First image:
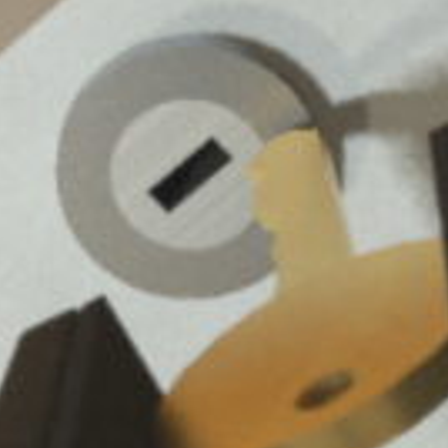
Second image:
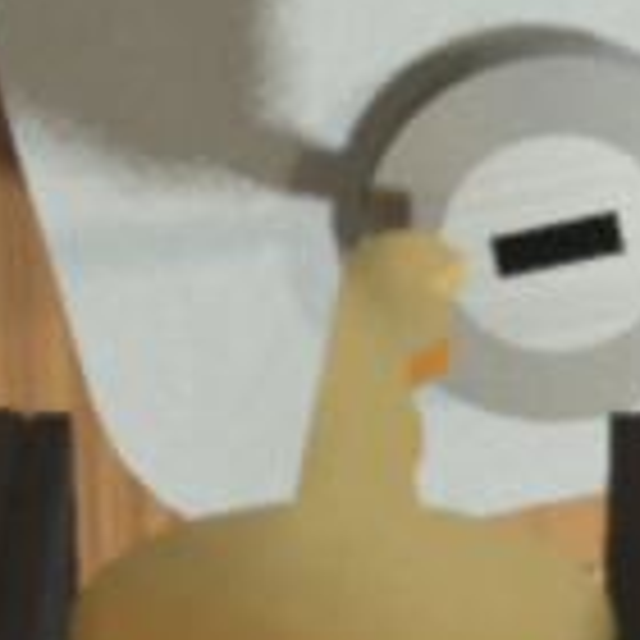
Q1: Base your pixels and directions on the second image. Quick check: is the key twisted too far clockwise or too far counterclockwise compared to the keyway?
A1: clockwise

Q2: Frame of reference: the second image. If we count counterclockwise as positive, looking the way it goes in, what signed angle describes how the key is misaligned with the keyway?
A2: -13°

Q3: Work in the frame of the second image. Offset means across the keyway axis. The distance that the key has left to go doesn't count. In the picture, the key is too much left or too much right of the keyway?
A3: Too much left

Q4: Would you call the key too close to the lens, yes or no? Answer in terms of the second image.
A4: Yes

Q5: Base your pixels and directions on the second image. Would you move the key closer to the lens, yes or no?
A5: No

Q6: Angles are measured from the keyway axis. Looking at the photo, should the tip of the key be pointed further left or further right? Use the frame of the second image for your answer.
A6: It should be pointed further left.
